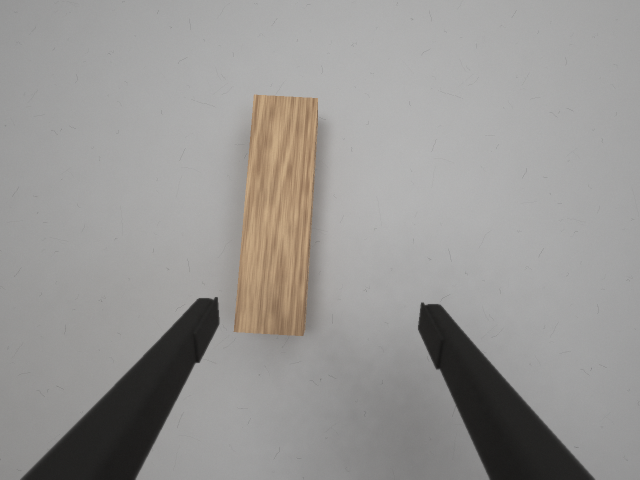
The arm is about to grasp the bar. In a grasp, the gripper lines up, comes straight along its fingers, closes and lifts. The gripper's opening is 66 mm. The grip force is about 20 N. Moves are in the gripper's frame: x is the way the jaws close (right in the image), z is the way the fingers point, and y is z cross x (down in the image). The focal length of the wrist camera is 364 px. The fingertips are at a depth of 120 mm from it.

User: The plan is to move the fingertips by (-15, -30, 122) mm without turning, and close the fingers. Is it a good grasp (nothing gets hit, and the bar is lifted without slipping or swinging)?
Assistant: Yes.

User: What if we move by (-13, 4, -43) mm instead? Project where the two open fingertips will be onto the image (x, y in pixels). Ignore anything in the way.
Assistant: (106, 419) and (404, 427)

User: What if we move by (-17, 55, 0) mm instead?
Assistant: (181, 440) and (357, 444)

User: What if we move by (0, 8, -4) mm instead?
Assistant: (216, 339) and (419, 344)

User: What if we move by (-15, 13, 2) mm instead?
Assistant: (178, 340) and (369, 345)
